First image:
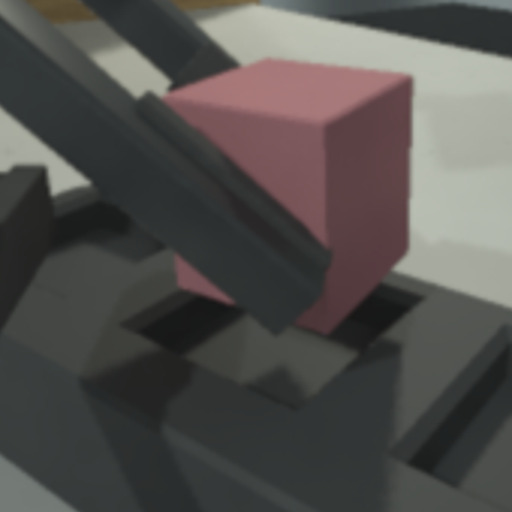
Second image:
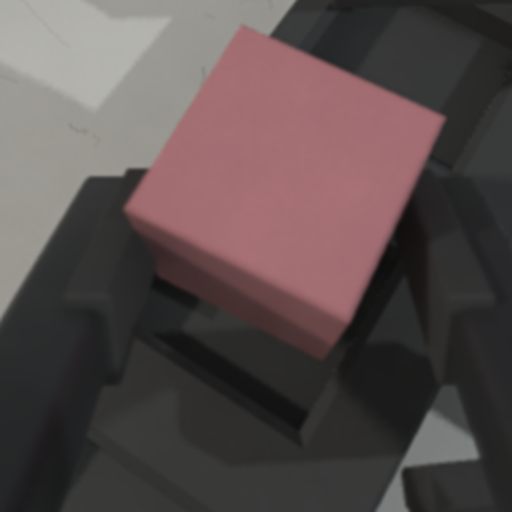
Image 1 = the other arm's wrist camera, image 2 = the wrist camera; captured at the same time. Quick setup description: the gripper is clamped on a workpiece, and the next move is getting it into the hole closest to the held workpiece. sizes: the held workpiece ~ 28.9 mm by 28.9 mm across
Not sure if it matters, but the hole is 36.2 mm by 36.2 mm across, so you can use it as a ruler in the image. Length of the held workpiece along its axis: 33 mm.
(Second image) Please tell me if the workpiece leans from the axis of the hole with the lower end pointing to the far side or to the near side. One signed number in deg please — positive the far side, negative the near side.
1
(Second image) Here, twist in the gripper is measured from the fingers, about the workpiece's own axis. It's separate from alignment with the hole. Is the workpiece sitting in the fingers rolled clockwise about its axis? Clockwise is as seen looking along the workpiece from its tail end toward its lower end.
yes
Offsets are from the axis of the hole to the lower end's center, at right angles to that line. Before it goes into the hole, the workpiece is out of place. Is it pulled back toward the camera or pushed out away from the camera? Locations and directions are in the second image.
Pushed out
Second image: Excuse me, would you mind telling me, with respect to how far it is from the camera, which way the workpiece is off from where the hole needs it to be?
Too far from the camera
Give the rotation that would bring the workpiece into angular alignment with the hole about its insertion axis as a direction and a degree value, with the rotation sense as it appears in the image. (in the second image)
clockwise 5 deg
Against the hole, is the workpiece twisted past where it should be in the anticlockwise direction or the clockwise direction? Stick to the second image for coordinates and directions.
anticlockwise
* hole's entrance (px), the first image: x=276, y=310
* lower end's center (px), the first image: x=297, y=272
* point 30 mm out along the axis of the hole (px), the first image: x=270, y=154
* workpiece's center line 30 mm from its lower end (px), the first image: x=291, y=105
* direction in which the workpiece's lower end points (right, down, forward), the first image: [0.03, 0.93, 0.38]
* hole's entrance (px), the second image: x=265, y=279
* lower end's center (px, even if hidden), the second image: x=280, y=240
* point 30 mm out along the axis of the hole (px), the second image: x=265, y=224
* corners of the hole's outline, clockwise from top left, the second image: x=235, y=149, x=406, y=248, x=300, y=431, x=118, y=312
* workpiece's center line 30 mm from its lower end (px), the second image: x=289, y=170
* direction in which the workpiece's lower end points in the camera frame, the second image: [-0.04, 0.36, 0.93]
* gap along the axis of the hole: 9.4 mm
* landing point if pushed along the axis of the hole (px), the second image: x=279, y=256
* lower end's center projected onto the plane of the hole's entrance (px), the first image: x=298, y=318
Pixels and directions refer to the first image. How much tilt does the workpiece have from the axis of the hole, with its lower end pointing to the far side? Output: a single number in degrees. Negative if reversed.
1
